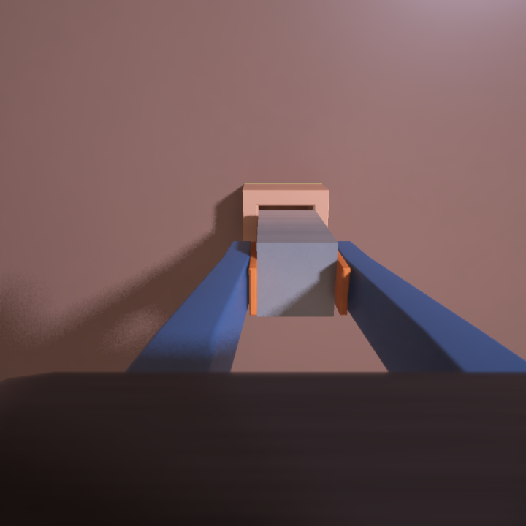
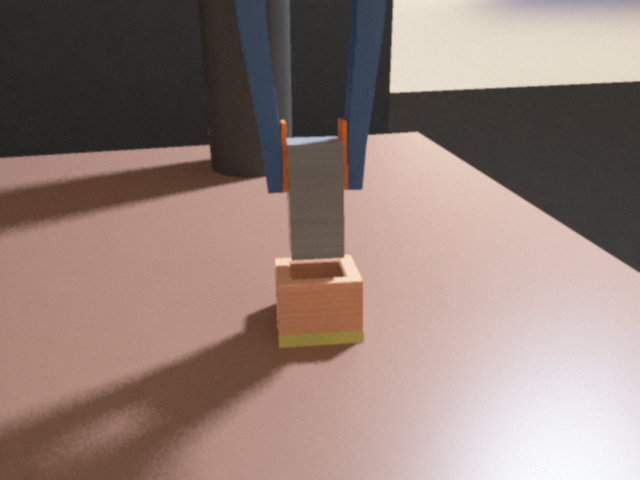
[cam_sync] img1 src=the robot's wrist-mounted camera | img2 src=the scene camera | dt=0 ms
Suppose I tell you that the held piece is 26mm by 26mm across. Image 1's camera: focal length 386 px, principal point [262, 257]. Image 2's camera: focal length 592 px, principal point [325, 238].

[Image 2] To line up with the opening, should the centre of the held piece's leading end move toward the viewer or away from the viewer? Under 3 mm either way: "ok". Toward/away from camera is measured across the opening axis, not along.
ok

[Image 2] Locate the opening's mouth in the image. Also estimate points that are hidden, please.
[316, 269]

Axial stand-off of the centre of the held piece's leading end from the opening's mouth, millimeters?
9.5 mm

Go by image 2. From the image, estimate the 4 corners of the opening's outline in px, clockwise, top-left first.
[289, 262], [338, 259], [345, 276], [291, 279]

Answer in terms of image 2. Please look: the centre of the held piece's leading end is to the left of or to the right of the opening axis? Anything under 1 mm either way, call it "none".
none

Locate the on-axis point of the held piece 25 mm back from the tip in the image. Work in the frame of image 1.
[290, 253]

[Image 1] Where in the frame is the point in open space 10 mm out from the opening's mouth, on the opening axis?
[286, 237]

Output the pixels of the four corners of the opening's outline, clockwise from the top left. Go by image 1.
[258, 206], [313, 206], [311, 258], [258, 258]

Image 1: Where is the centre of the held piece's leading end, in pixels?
[286, 237]

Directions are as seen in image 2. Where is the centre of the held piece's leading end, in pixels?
[315, 251]

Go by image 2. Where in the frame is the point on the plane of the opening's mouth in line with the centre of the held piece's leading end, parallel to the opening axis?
[316, 268]

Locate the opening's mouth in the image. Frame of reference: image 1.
[285, 232]

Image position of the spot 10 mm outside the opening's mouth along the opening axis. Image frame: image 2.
[315, 250]

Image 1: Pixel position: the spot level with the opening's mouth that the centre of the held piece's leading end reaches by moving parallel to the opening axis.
[285, 232]
